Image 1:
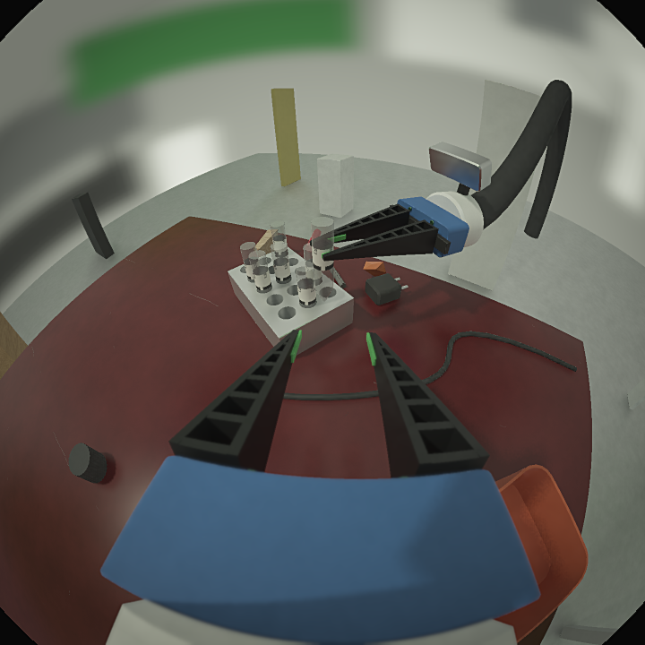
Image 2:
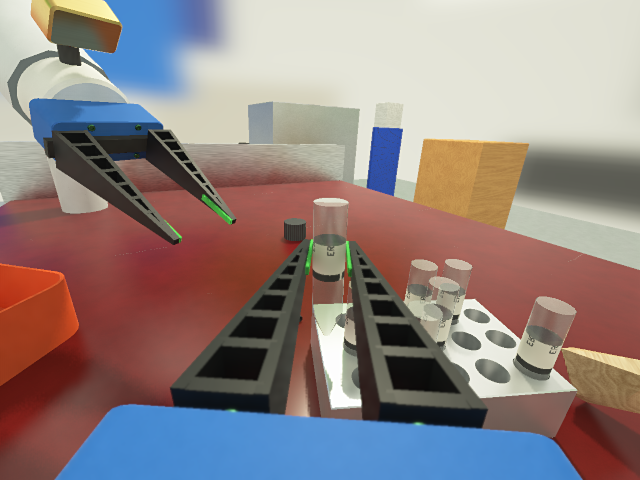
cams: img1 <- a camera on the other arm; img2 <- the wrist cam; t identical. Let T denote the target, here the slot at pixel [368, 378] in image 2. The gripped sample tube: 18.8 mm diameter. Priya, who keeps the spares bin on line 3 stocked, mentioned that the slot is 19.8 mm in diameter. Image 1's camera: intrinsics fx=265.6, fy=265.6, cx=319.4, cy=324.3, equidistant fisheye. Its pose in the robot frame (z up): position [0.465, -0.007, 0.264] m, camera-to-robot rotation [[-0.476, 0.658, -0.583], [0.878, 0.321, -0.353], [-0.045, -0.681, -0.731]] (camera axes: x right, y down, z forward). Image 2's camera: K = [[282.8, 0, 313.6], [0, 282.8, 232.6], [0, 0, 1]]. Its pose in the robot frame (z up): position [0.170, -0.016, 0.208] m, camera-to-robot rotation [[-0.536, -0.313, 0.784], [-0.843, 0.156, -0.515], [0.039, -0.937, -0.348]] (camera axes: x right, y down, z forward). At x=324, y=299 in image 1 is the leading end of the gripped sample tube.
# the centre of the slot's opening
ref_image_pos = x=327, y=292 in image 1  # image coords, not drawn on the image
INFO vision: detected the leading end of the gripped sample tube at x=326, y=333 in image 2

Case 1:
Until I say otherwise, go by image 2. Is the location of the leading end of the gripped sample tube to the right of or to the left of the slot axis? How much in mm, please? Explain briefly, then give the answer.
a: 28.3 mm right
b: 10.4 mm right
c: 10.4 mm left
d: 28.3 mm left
Tip at x=326, y=333, slot at x=368, y=378
Gap along the axis ≈ 16.6 mm
Pushed straight in, it lands at x=324, y=353
Its miss has a component of 45.3 px to the left
Scale that way ≈ 1.6 px/mm
Offset = 45.3 / 1.6 = 28.3 mm
So: d

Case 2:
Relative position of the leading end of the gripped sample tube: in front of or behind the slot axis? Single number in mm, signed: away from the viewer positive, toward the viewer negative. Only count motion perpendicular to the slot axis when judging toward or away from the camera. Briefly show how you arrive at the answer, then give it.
Image 2: tip at x=326, y=333, slot at x=368, y=378
Image 1: tip at x=324, y=299, slot at x=327, y=292
Let g be the gap along the axis, d the offset away from image 2's camera, and s the offset to the right in image 2
s ≈ -28.3 mm
In image 2 it looks 19.4 mm out along the axis: 0.69 g + 0.72 d + 0.08 s = 19.4
In image 1 it looks -7.5 mm out along the axis: 0.77 g - 0.21 d + 0.61 s = -7.5
Solving: g = 16.6 mm, d = 14.2 mm
So: 14.2

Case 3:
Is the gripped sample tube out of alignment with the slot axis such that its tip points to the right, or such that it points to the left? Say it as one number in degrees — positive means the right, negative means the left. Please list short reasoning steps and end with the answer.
Tip at x=326, y=333
50 mm back along its center line: x=328, y=264
If it were straight, that would be at x=330, y=264
The difference has a component of 2.1 px to the left
At about 1.71 px/mm, that's 2.1 / 1.71 = 1.2 mm
Its top leans asin(1.2 / 50) = 1° that way, so its tip points to the right
So: 1
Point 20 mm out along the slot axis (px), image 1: x=327, y=278
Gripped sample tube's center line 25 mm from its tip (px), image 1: x=323, y=280
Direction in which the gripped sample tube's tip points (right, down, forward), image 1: [0.03, 0.67, 0.75]
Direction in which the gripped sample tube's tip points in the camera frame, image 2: [-0.01, 0.94, 0.35]
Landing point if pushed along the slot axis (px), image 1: x=324, y=311
